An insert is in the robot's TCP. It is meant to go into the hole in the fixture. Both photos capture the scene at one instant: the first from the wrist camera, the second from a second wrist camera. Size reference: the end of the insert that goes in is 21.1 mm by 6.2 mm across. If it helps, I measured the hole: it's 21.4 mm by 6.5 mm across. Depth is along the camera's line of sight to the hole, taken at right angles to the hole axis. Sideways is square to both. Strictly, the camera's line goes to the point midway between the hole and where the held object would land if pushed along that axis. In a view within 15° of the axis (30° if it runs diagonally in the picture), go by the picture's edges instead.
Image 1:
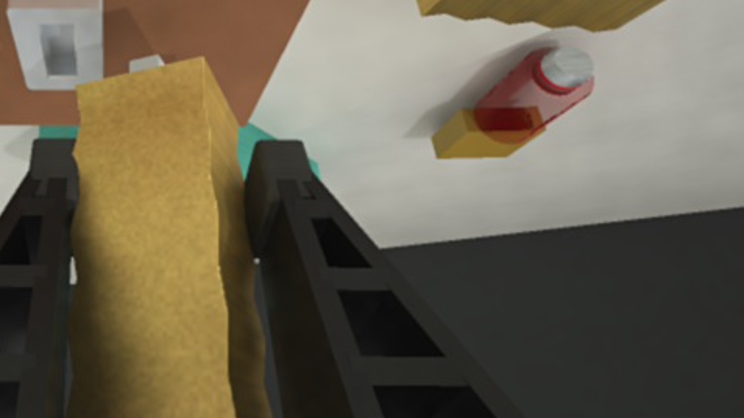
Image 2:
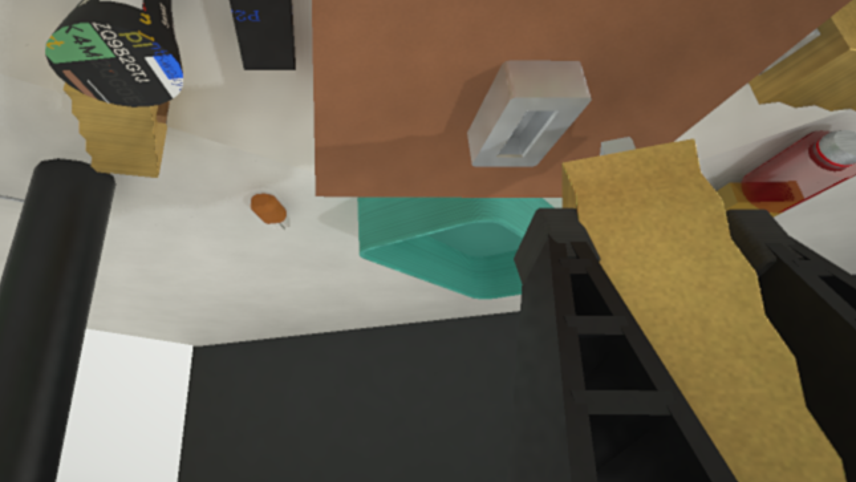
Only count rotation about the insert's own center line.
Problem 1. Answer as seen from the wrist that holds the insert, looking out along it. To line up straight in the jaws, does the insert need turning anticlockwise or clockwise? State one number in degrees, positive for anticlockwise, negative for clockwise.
-23.2
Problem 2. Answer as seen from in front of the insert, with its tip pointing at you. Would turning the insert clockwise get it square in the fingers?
No
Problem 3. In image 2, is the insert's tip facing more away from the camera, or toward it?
Away
